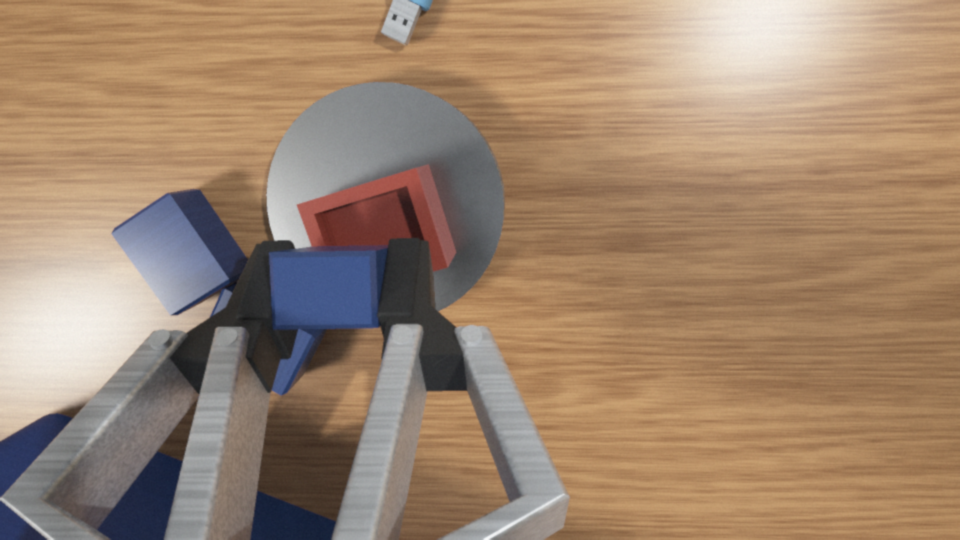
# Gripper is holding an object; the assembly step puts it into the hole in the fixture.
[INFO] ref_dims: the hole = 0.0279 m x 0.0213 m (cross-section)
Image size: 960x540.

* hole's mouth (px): [372, 236]
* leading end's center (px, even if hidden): [357, 276]
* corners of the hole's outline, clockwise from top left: [313, 214], [406, 185], [430, 258], [339, 284]
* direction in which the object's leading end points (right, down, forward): [0.02, -0.08, 1.00]
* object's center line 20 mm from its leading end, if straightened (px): [336, 294]
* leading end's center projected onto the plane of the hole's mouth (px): [359, 275]
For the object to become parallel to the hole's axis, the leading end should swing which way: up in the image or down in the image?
up
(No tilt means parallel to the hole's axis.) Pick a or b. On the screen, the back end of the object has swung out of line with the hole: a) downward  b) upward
b
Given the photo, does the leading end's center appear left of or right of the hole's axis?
left
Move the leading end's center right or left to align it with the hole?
right
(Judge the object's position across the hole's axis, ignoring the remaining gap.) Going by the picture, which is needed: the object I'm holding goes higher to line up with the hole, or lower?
higher
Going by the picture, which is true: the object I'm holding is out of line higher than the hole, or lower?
lower
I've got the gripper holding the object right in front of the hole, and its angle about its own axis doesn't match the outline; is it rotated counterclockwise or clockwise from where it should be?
It's rotated 15° clockwise from where it should be.
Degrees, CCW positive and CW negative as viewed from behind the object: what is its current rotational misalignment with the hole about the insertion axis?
-15°
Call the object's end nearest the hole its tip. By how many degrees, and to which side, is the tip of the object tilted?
2° to the left
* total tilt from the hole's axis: 8 degrees
